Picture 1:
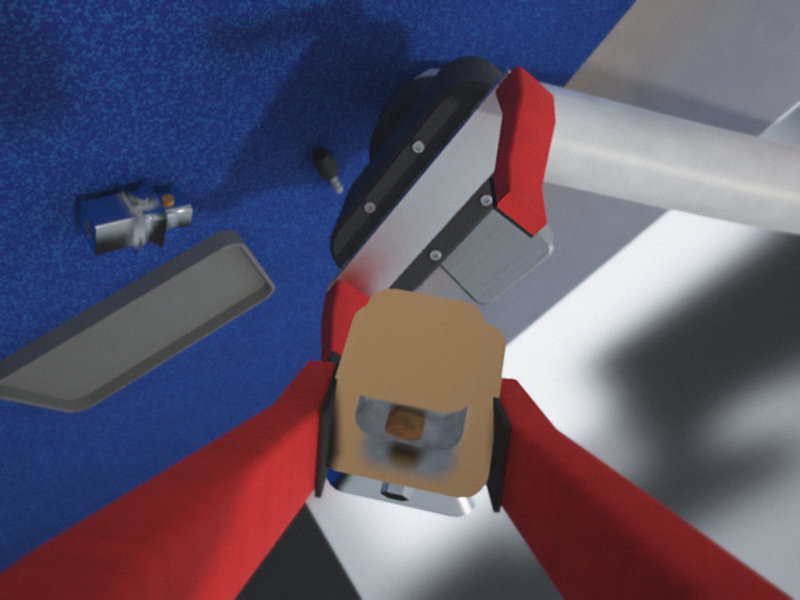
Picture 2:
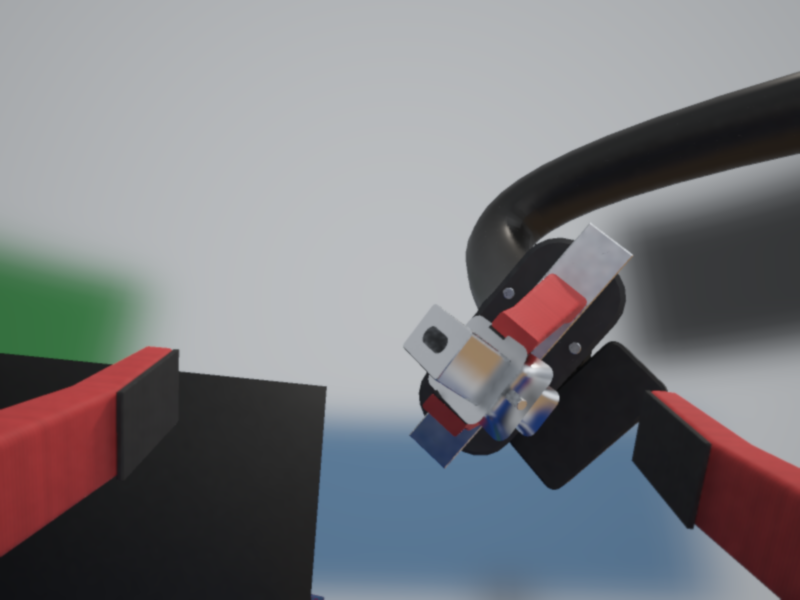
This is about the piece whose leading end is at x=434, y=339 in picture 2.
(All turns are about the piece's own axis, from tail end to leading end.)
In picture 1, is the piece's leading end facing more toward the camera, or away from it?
away
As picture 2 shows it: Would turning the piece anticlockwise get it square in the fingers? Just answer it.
no
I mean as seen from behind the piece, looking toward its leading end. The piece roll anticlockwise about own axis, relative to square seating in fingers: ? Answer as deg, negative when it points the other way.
-8
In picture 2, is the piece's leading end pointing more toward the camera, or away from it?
toward
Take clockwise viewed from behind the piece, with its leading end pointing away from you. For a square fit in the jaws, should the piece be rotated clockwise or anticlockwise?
anticlockwise
